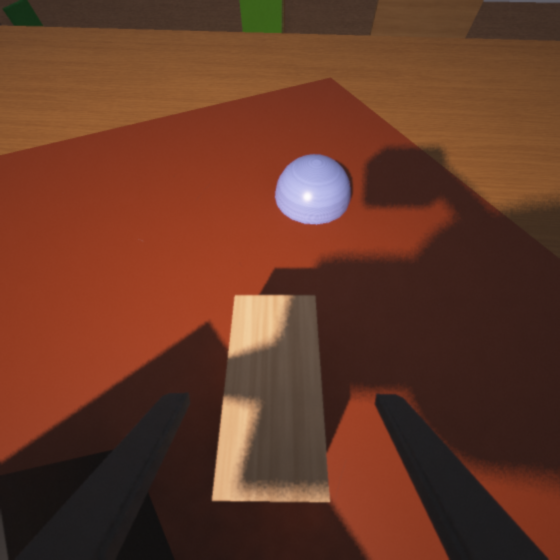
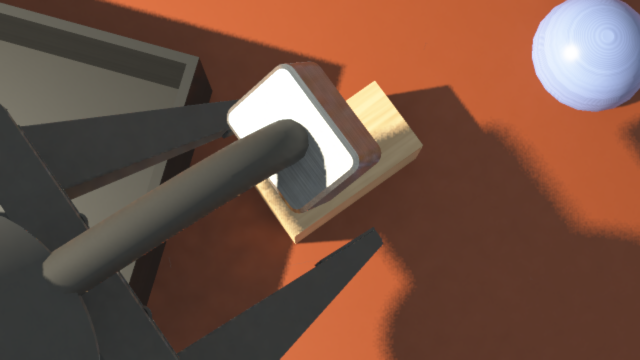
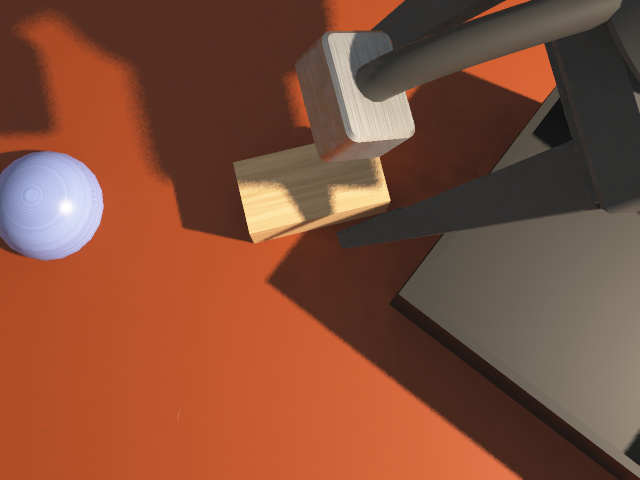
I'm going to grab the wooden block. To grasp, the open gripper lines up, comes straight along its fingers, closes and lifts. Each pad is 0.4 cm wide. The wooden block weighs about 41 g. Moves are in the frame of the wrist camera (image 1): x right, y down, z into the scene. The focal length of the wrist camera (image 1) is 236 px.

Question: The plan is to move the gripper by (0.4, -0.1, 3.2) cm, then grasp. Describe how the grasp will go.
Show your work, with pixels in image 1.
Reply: Open fingertips: (225, 360) and (355, 360)
Their height above the table: 0.8 cm
Way in: clear.
The fingers overlap it by 3.3 cm from their tips.
Width at the pads: 3.4 cm
Once gripped, the pads press on it head-on.
Weight: about 41 g
Center of mass: (274, 383)
The pads can hold that.
Answer: It's held firmly, and lifts cleanly.
